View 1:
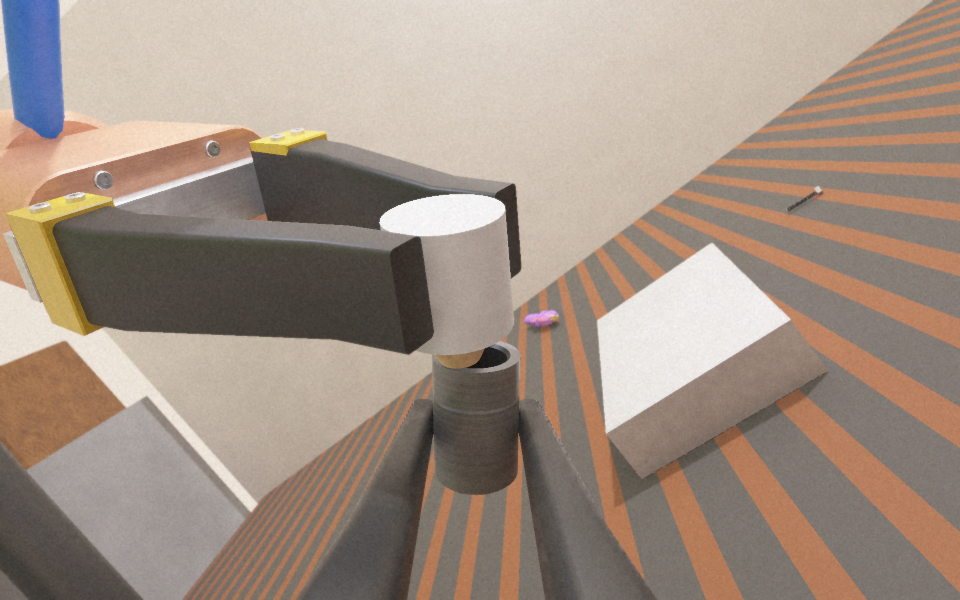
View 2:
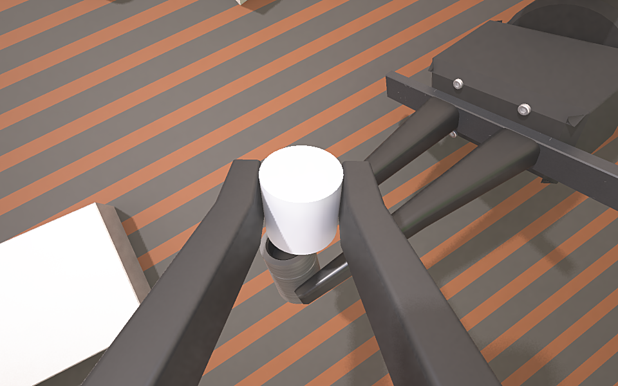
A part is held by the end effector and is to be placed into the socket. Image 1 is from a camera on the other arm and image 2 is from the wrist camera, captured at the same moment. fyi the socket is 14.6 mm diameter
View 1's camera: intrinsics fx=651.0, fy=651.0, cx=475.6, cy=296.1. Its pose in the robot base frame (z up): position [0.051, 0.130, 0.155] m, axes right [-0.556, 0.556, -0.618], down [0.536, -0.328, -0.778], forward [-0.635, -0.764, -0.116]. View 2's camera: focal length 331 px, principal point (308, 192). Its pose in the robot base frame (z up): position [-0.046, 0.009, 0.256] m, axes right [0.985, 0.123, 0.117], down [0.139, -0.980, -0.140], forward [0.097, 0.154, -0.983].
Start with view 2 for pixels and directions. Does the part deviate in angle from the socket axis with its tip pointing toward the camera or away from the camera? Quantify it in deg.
Away, 3 deg
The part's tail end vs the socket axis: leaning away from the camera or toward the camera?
Toward
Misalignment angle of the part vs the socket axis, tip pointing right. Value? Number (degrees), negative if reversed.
-9
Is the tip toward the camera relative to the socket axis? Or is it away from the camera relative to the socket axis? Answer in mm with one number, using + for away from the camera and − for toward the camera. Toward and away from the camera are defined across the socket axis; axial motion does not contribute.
-2
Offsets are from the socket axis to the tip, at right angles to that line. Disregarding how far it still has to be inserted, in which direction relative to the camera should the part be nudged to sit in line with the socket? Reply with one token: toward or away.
away
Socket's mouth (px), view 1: (476, 354)
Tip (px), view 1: (460, 357)
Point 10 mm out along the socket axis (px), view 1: (476, 314)
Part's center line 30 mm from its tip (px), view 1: (444, 233)
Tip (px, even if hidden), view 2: (301, 238)
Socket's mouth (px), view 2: (286, 242)
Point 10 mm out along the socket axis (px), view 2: (280, 226)
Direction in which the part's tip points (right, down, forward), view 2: [-0.01, 0.69, 0.72]
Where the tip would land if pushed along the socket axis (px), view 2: (302, 240)
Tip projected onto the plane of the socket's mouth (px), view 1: (460, 363)
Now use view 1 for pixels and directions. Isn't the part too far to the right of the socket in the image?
No
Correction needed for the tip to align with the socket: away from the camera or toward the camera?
Away
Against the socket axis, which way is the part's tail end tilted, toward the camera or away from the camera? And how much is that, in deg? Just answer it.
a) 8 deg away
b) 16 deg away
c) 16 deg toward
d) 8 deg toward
d
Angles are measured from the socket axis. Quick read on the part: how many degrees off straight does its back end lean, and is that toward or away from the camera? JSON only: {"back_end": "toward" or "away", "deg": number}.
{"back_end": "toward", "deg": 8}
